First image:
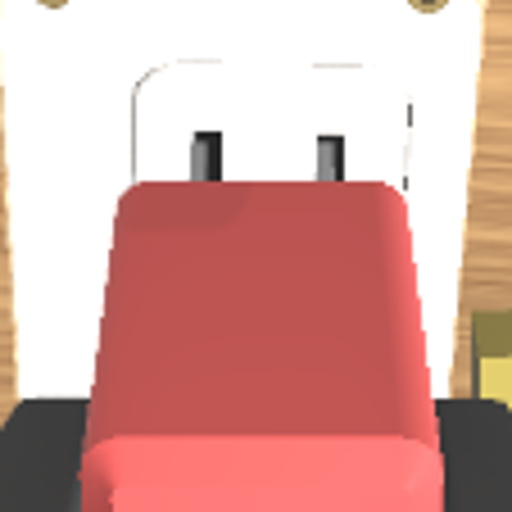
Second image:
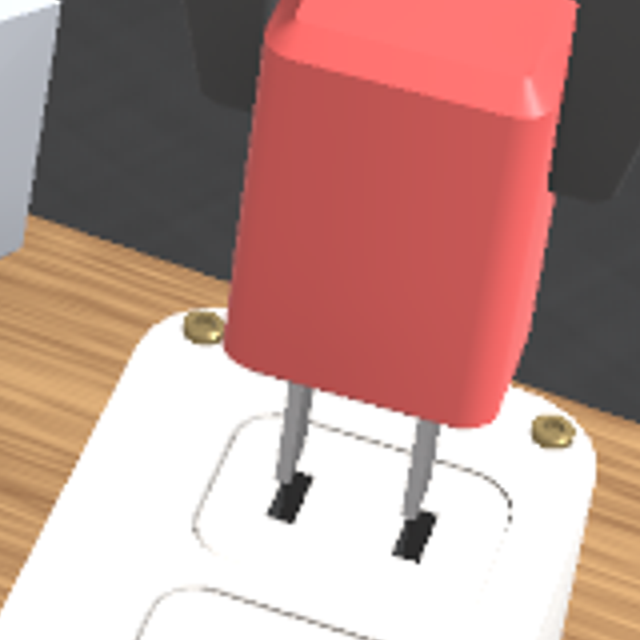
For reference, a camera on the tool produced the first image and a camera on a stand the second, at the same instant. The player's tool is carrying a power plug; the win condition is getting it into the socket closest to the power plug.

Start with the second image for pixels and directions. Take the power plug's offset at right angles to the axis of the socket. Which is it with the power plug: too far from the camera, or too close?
Too far from the camera, 1 mm.

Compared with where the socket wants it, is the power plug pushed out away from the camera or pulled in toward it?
Pushed out

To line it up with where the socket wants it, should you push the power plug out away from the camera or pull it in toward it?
Pull in
